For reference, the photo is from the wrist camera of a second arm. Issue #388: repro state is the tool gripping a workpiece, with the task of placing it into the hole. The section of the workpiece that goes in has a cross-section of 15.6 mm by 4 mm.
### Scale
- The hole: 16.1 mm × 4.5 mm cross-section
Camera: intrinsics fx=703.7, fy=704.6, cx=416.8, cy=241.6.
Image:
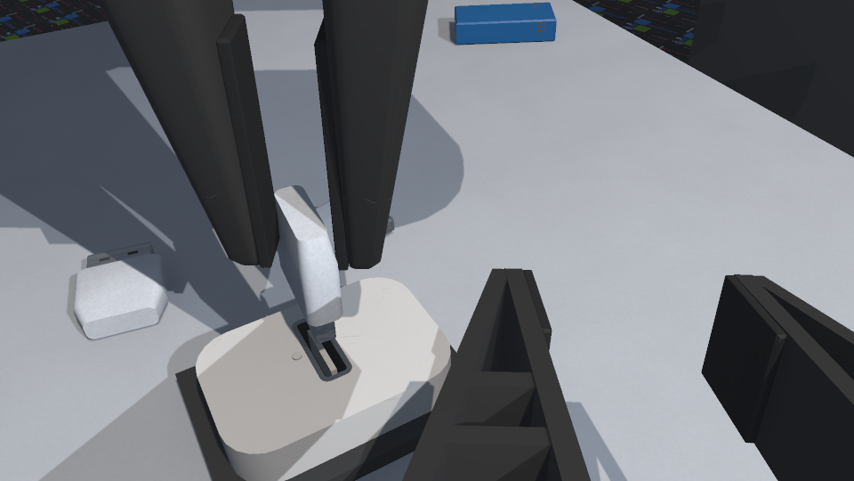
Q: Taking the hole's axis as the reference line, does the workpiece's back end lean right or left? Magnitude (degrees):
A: 2° right
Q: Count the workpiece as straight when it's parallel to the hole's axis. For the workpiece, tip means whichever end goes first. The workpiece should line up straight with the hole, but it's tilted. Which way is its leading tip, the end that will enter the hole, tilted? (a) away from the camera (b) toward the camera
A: a
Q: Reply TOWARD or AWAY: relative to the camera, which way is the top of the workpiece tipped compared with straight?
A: TOWARD
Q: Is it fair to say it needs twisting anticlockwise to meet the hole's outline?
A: Yes
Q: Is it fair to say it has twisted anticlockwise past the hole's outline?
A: No
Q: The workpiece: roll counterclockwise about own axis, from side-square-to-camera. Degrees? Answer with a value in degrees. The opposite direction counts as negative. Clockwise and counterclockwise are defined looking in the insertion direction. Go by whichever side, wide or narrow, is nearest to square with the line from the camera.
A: 13
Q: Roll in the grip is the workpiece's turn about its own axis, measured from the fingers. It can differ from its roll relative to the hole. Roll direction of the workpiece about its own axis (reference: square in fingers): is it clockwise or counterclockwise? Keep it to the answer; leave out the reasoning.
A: Counterclockwise
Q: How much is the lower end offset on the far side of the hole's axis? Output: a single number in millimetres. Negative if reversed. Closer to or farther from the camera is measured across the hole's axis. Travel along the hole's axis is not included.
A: 5.4
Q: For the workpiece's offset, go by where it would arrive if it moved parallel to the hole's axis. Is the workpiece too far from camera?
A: Yes
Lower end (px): [314, 314]
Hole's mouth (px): [321, 346]
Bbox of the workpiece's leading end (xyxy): [292, 287, 337, 345]
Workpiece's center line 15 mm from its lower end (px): [306, 259]
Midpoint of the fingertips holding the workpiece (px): [308, 253]
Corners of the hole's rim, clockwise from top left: [295, 325], [316, 317], [347, 368], [326, 378]
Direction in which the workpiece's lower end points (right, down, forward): [0.00, 0.76, 0.66]
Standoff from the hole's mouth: 3.6 mm
